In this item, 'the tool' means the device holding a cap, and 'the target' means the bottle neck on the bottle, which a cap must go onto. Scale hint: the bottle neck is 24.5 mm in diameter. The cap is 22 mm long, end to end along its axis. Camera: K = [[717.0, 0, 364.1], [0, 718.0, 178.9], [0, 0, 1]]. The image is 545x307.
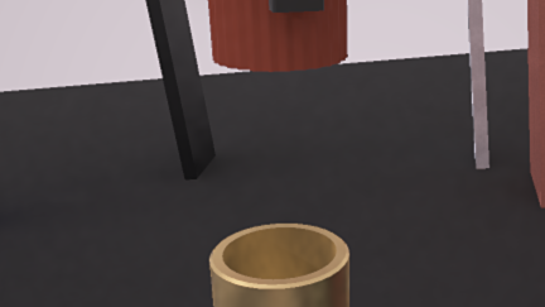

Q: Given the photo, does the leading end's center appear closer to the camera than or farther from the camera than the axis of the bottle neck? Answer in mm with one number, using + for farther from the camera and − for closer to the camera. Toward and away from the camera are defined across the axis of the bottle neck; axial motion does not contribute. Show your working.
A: Leading end at (280, 57), bottle neck at (279, 251)
Gap along the axis ≈ 24.4 mm
Pushed straight on, it lands at (285, 158)
Its miss has a component of 90.9 px farther from the camera
Scale that way ≈ 1.84 px/mm
Offset = 90.9 / 1.84 = 49.4 mm
Final answer: 49.4
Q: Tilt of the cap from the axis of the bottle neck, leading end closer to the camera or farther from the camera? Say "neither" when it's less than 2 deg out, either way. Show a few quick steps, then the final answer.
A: Leading end at (280, 57)
10 mm back along its center line: (278, 12)
If it were straight, that would be at (278, 12)
The difference has a component of 0.1 px farther from the camera
At about 0.66 px/mm, that's 0.1 / 0.66 = 0.2 mm
Its rear end leans asin(0.2 / 10) = 1° that way, so its leading end points closer to the camera
Final answer: neither
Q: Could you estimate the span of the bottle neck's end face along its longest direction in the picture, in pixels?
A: 134 px
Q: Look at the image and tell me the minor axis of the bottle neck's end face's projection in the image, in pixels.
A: 61 px
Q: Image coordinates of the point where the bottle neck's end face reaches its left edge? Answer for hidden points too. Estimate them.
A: (212, 255)
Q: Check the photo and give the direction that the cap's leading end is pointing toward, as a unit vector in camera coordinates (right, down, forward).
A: [0.00, 0.94, 0.35]
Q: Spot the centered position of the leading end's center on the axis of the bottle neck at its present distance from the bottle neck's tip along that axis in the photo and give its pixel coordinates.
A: (273, 118)
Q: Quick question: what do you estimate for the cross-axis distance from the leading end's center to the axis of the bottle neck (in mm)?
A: 49.3 mm
